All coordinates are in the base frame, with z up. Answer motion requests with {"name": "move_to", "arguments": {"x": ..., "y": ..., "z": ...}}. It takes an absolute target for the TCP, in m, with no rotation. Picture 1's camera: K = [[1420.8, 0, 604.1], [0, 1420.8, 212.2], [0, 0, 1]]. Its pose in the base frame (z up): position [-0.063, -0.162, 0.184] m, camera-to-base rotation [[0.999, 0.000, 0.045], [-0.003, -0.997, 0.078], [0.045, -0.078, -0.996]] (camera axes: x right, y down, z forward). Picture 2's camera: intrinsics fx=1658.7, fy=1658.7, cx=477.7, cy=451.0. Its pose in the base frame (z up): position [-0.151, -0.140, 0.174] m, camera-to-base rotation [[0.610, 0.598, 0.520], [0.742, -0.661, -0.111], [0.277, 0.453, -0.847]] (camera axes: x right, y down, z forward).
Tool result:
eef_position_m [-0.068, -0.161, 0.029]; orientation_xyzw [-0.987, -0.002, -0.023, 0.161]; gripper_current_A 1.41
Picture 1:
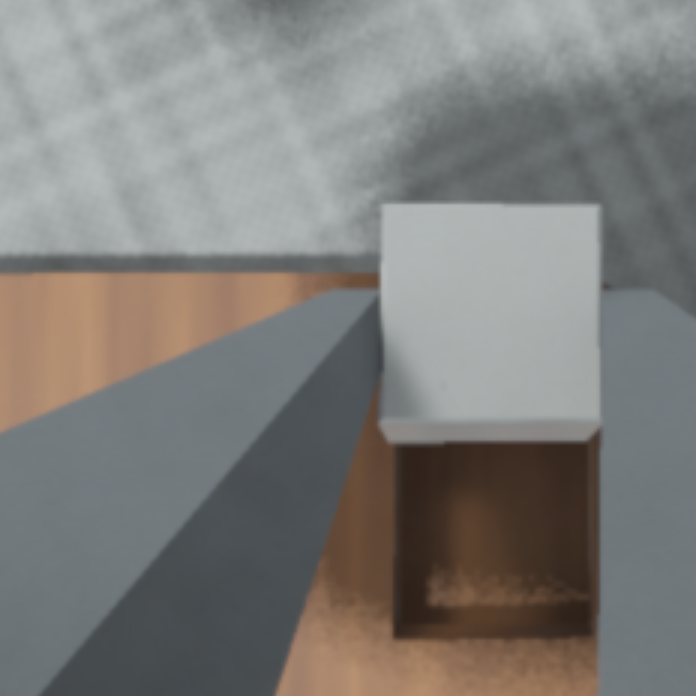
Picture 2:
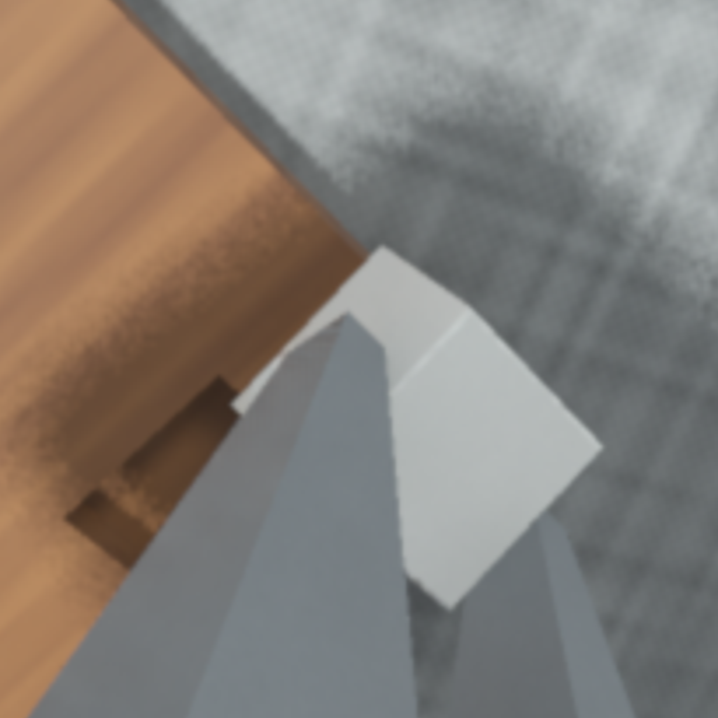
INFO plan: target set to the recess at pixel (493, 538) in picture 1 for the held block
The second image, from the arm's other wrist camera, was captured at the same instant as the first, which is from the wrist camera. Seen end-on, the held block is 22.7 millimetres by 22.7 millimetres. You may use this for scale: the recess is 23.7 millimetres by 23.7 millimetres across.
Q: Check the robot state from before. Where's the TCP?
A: [-0.068, -0.161, 0.029]
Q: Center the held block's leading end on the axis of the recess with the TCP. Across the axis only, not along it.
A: {"name": "move_to", "arguments": {"x": -0.068, "y": -0.184, "z": 0.029}}
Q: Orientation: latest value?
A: [-0.987, -0.002, -0.023, 0.161]
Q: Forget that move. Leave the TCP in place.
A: {"name": "move_to", "arguments": {"x": -0.068, "y": -0.161, "z": 0.029}}
